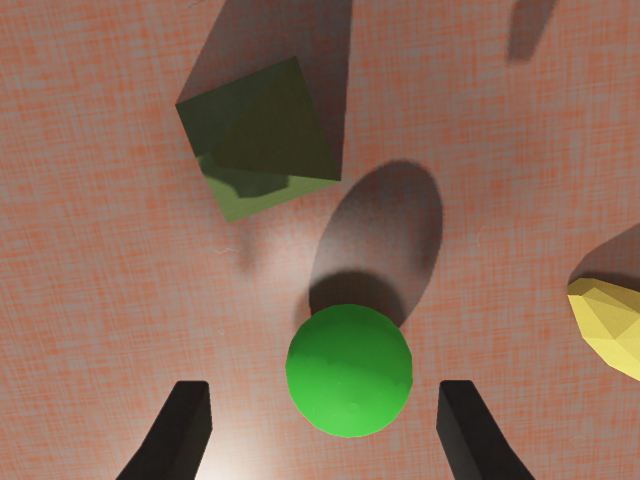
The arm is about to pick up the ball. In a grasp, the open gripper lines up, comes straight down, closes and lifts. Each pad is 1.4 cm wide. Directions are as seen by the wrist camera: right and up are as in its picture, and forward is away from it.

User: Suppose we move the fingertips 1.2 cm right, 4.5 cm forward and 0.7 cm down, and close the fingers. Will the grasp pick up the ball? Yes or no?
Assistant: Yes

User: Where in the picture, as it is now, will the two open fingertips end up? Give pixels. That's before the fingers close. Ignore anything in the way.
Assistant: [271, 378] and [435, 378]

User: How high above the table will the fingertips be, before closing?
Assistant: 3.0 cm

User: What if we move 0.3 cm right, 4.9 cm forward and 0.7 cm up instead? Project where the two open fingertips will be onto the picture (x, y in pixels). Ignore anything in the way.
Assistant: [250, 340] and [410, 339]

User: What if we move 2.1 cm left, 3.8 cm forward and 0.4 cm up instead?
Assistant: [179, 354] and [350, 354]

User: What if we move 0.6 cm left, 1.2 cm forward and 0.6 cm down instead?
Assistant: [201, 412] and [406, 411]
